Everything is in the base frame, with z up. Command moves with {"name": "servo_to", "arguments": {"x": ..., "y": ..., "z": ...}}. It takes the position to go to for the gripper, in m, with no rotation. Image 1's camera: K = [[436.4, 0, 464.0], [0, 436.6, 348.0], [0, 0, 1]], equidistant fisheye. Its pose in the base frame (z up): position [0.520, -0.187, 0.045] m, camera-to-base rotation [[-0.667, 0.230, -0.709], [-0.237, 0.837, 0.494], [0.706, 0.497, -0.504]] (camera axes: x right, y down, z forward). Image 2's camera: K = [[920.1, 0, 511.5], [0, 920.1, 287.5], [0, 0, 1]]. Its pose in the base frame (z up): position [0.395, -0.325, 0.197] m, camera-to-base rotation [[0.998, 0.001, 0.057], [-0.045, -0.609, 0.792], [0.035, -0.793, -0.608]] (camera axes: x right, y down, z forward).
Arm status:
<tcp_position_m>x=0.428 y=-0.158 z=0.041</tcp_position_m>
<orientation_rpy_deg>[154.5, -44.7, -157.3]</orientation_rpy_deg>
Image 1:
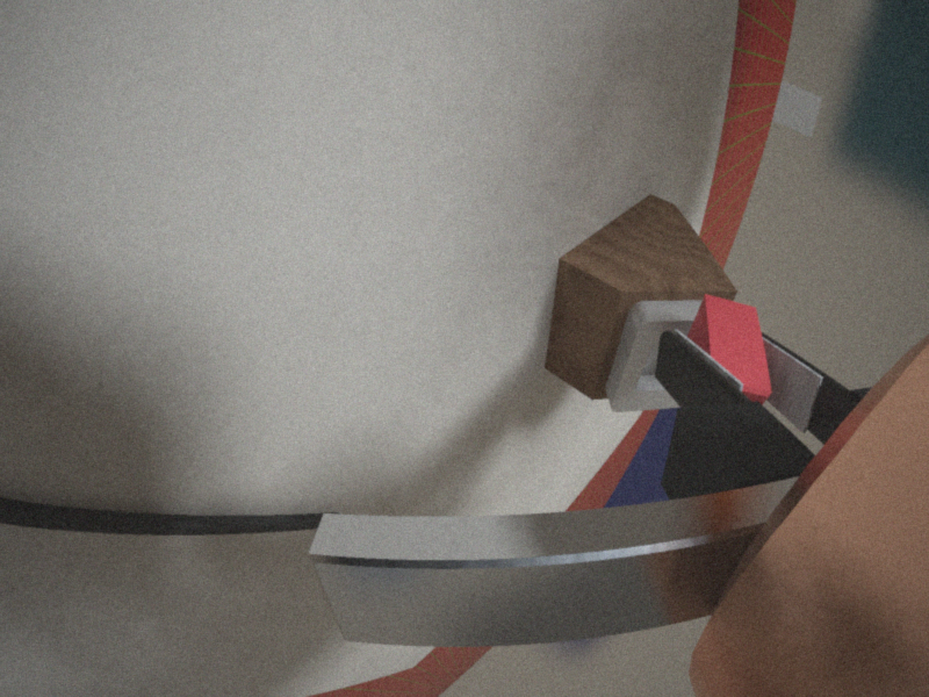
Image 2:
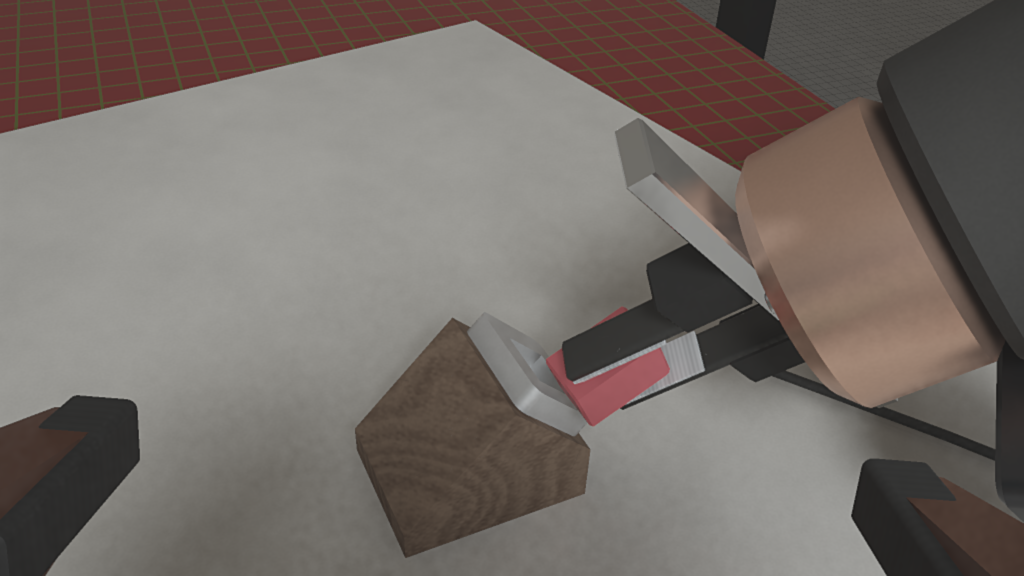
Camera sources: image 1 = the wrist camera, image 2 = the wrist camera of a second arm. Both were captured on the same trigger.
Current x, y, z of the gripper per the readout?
x=0.428 y=-0.158 z=0.041
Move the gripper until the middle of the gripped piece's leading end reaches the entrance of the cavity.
{"name": "servo_to", "arguments": {"x": 0.423, "y": -0.141, "z": 0.035}}
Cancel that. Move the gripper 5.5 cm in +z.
{"name": "servo_to", "arguments": {"x": 0.428, "y": -0.158, "z": 0.096}}
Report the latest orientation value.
[154.5, -44.7, -157.3]
